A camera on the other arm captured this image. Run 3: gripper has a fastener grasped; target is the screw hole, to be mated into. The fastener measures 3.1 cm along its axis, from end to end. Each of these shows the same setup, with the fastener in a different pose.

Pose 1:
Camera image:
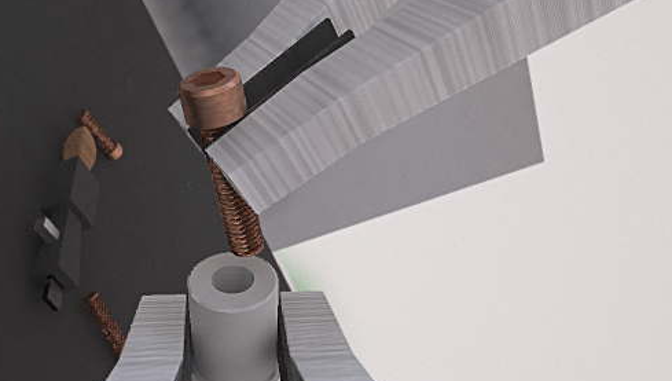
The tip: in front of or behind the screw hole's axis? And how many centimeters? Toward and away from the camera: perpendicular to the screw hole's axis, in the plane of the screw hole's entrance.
0.3 cm behind
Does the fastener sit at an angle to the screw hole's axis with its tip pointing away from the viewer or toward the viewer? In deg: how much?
0.7° toward
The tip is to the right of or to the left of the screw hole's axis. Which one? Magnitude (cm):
0.3 cm right
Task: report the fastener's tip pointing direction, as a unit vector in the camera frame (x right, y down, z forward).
[0.19, 0.82, 0.54]
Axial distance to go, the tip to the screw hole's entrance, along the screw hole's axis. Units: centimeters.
0.4 cm

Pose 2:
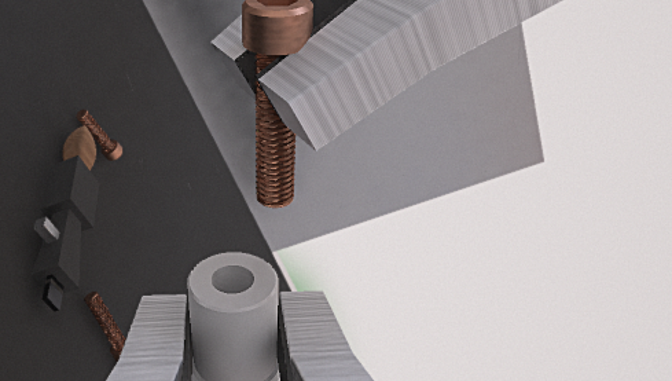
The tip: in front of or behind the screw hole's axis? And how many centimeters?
0.1 cm behind
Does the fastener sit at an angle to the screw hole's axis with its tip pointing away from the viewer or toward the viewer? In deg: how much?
0.0°
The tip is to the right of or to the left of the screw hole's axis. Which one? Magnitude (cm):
0.7 cm right
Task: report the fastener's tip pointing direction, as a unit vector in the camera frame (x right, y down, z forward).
[0.03, 0.83, 0.56]
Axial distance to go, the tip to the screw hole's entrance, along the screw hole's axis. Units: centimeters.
1.5 cm

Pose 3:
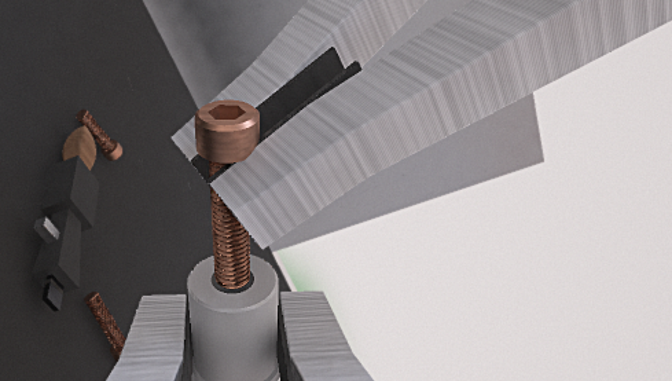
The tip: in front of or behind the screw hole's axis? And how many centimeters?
0.0 cm
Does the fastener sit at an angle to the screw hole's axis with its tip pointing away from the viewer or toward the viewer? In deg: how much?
0.0°
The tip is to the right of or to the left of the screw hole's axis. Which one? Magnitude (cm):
0.0 cm
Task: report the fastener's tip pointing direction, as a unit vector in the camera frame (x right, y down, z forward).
[0.03, 0.83, 0.56]
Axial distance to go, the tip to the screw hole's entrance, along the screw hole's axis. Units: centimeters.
0.0 cm

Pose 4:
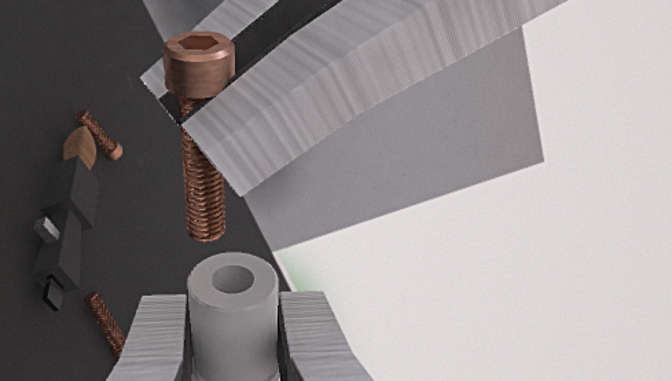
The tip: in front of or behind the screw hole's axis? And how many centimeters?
0.2 cm in front
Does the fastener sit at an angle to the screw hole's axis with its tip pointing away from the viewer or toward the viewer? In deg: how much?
1.8° away
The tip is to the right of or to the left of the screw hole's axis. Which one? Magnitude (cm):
0.4 cm left
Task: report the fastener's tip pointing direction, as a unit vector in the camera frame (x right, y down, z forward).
[0.01, 0.81, 0.59]
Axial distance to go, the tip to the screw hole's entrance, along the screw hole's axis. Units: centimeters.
1.1 cm

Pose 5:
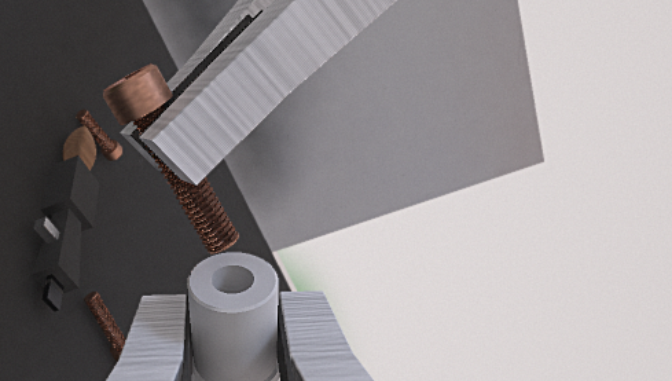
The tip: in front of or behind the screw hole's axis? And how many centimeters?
0.2 cm behind
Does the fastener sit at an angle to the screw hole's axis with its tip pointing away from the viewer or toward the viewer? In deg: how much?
15.0° toward
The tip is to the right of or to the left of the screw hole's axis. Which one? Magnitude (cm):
0.1 cm left
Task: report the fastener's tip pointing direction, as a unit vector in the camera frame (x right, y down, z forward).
[0.47, 0.83, 0.30]
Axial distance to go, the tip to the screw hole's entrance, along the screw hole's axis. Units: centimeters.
0.6 cm

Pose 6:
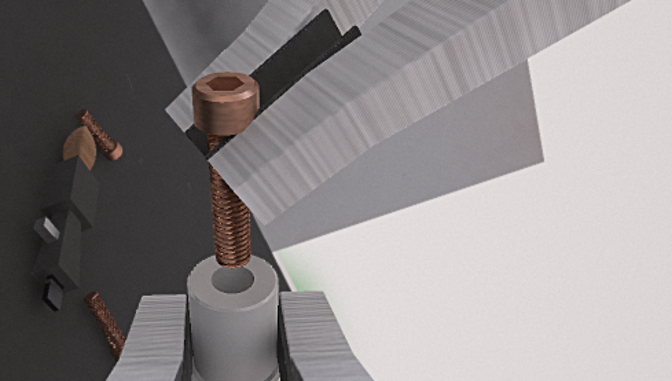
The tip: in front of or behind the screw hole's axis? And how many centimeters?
0.0 cm
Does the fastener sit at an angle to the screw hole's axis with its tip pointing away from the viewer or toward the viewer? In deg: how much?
0.0°
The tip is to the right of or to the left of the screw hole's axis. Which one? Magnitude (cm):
0.0 cm
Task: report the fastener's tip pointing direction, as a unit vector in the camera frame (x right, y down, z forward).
[0.04, 0.83, 0.56]
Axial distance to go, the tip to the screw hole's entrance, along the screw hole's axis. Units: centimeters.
0.4 cm

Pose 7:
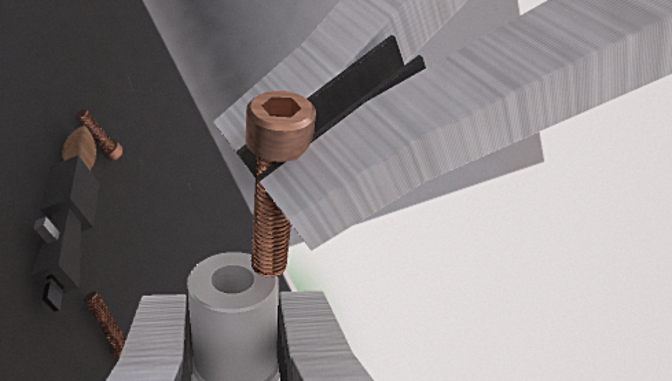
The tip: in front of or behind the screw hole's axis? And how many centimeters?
0.0 cm
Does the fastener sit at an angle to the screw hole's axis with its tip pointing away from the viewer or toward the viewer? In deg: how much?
7.5° away
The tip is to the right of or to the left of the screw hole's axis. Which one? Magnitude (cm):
0.6 cm right
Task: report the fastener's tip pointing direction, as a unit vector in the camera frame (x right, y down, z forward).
[-0.02, 0.75, 0.66]
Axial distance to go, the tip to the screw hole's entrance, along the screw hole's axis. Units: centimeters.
0.3 cm

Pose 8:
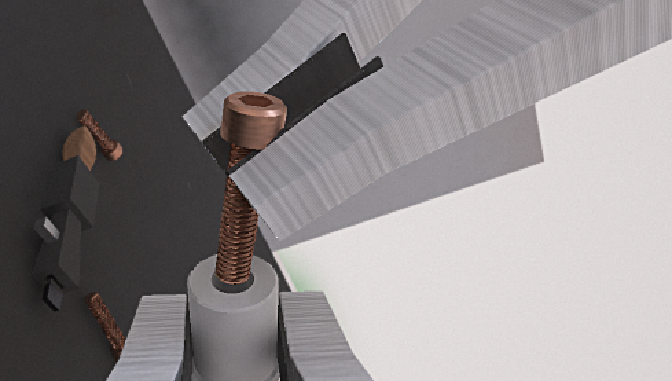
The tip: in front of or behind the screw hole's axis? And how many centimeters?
0.0 cm
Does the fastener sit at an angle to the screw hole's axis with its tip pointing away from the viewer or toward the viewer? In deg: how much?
5.7° toward
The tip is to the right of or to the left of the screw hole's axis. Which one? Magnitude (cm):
0.0 cm
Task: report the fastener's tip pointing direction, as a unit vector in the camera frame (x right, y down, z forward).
[-0.12, 0.88, 0.47]
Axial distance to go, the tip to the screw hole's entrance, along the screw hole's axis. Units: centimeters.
0.1 cm
